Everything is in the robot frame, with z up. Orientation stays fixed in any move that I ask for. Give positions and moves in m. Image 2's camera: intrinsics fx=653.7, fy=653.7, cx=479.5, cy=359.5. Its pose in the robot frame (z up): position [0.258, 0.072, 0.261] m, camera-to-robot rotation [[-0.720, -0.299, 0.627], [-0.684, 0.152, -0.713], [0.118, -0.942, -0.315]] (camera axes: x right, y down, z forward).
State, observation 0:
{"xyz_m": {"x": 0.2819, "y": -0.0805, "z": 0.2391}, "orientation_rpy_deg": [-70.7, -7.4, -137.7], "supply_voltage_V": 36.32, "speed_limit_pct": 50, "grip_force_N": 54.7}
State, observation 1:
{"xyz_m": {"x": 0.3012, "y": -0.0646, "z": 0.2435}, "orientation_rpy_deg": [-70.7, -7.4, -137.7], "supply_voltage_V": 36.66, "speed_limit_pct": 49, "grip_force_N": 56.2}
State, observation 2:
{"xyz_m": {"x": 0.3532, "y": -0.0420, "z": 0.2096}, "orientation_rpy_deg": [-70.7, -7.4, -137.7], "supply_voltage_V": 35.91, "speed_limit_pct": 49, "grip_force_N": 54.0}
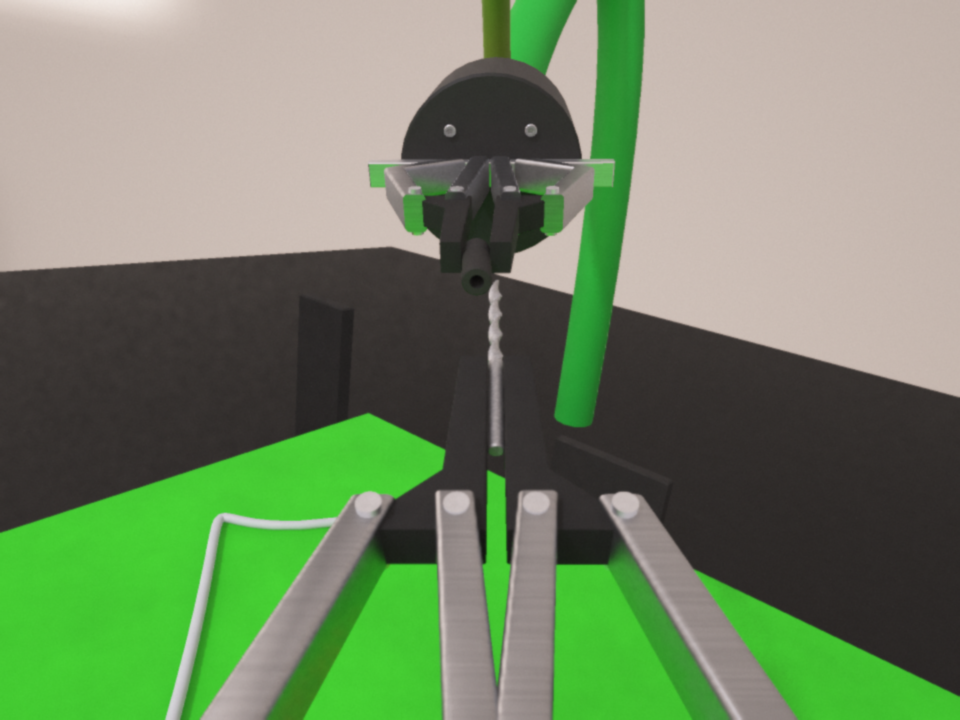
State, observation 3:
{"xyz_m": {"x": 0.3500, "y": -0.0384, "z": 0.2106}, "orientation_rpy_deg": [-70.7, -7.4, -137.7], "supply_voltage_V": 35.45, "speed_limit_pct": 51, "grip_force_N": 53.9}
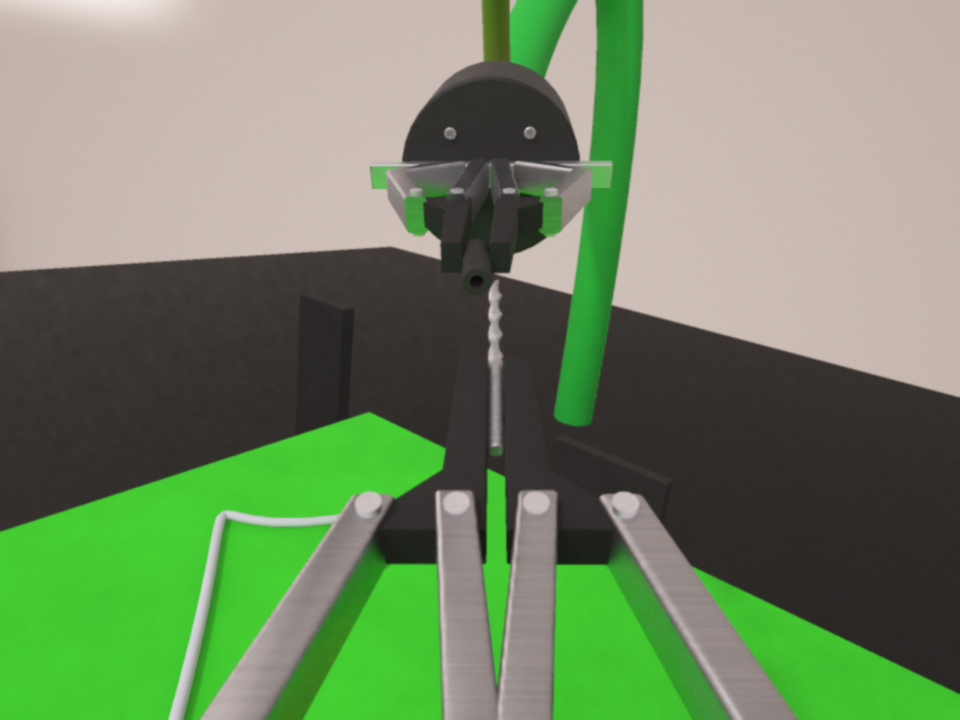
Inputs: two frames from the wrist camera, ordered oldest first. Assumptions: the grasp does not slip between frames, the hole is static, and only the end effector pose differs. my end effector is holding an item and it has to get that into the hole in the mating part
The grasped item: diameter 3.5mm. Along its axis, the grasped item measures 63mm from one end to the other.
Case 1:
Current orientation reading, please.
[-70.7, -7.4, -137.7]

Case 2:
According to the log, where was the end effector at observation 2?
{"x": 0.3532, "y": -0.0420, "z": 0.2096}
